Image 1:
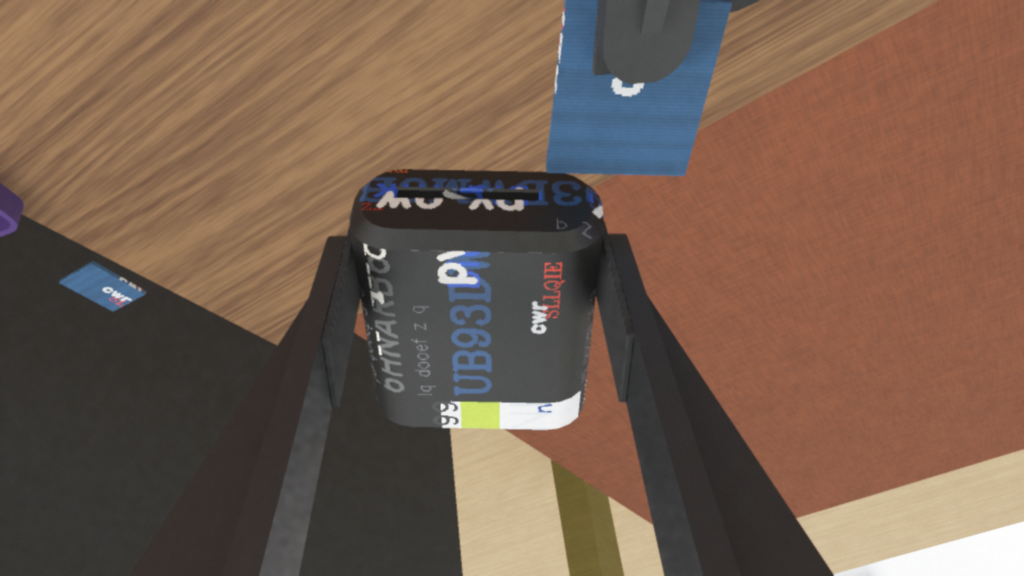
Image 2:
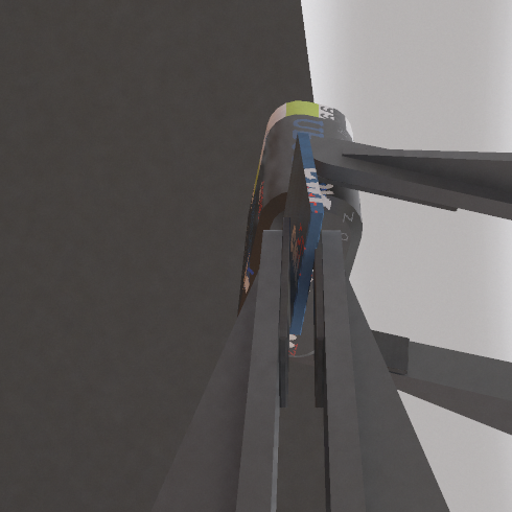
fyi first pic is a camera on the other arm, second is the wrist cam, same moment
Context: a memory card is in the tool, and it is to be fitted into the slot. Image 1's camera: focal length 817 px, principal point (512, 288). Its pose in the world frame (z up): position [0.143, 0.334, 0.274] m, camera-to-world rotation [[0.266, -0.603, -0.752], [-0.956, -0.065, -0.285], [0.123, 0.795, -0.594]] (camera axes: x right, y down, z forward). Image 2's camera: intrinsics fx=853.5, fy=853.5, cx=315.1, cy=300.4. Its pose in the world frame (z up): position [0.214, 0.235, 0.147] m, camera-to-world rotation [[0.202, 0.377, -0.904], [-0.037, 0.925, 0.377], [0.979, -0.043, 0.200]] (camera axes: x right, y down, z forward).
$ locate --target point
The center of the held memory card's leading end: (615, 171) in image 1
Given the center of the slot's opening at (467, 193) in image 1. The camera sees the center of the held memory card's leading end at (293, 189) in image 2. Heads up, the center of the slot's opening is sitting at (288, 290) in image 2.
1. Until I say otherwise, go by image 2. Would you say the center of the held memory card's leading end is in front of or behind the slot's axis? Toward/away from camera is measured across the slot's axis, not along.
In front
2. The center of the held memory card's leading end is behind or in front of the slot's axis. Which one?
In front
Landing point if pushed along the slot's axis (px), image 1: (614, 181)
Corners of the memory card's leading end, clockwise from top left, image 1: (545, 166), (682, 169), (684, 176), (546, 173)
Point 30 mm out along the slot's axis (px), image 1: (462, 26)
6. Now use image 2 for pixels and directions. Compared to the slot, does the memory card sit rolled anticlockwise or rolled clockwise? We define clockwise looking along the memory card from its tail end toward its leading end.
Anticlockwise
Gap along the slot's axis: 2.1 mm
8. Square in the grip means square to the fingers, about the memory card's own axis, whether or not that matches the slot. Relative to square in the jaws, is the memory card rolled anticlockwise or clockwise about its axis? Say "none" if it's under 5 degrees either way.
Clockwise
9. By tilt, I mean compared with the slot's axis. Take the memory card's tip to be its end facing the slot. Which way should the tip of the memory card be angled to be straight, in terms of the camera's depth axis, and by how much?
Toward the camera, 2°
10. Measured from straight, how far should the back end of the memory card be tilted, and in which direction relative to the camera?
2°, away from the camera
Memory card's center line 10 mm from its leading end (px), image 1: (624, 123)
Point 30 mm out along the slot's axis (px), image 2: (286, 383)
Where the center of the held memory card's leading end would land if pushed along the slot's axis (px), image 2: (293, 184)
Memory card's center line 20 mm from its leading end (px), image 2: (300, 240)
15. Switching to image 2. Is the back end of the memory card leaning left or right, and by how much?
Right, 4°
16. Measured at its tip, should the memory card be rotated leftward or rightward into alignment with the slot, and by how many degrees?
Rightward, 4°
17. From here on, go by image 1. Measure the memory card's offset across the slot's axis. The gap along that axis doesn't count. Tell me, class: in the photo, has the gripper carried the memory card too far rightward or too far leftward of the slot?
It has carried it too far rightward.
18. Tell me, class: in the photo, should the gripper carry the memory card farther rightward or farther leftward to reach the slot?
It should carry it farther leftward.
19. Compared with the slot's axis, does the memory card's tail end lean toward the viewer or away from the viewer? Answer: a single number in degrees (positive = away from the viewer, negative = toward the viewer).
-4
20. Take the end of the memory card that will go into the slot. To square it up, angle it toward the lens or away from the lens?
Toward the lens
